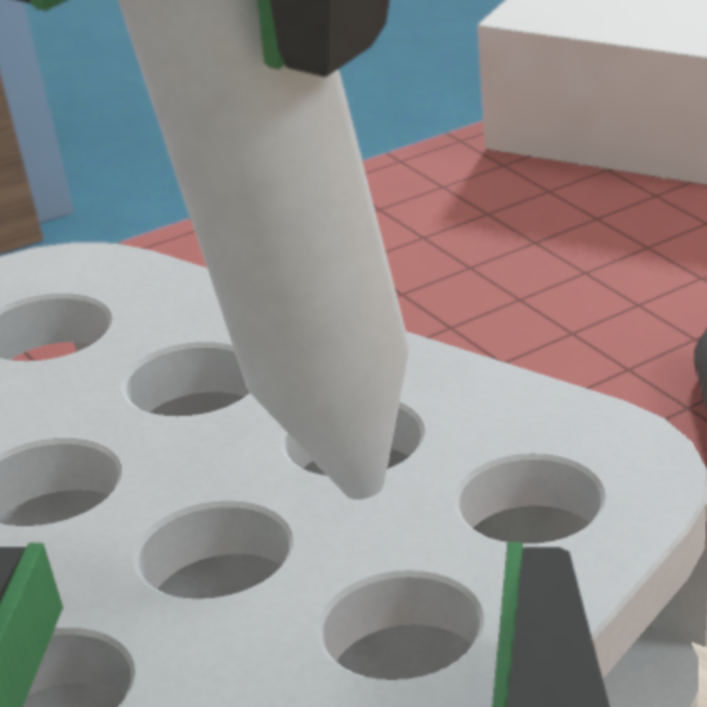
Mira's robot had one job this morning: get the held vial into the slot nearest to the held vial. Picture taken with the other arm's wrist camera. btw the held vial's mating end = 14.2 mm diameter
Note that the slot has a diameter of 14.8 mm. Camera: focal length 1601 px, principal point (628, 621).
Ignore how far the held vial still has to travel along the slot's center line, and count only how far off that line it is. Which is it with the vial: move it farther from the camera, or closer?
Move it closer to the camera, 2.8 mm.

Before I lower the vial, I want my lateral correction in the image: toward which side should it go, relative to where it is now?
The right.

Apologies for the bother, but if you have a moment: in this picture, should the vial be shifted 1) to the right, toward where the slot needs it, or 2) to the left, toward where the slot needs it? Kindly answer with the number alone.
1

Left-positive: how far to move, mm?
-1.8 mm

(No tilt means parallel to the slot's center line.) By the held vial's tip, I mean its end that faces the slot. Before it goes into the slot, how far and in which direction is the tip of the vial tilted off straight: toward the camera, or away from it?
5° toward the camera

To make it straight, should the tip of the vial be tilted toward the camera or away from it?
The tip should be tilted 5° away from the camera.

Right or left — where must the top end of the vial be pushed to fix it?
It must be pushed to the right.

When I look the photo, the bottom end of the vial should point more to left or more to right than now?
left
